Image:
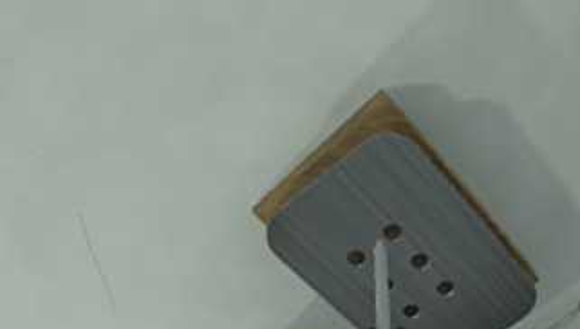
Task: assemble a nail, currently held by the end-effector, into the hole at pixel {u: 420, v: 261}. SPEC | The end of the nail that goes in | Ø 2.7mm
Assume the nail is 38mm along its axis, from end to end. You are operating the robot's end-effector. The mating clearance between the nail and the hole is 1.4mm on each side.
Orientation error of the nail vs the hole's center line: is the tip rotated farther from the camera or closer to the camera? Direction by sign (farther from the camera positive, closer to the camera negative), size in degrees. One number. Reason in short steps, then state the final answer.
If it were straight, the nail would be seen about 32° from end-on
It's seen about 37° from end-on
Its rear end leans 37 - 32 = 5° farther from the camera, so its tip points closer to the camera
Answer: -5
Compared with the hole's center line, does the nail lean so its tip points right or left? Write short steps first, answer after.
Tip at (379, 238)
20 mm back along its center line: (382, 295)
If it were straight, that would be at (386, 289)
The difference has a component of 5.6 px left
At about 4.79 px/mm, that's 5.6 / 4.79 = 1.2 mm
Its rear end leans asin(1.2 / 20) = 3° that way, so its tip points right
Answer: Right
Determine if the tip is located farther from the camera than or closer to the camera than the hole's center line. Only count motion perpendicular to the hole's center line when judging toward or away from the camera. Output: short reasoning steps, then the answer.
Tip at (379, 238), hole at (420, 261)
Gap along the axis ≈ 42.0 mm
Pushed straight in, it lands at (368, 162)
Its miss has a component of 107.4 px closer to the camera
Scale that way ≈ 2.83 px/mm
Offset = 107.4 / 2.83 = 38.0 mm
Answer: Closer
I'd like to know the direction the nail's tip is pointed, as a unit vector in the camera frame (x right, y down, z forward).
[0.07, -0.59, 0.81]
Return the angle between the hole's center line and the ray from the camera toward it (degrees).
35°
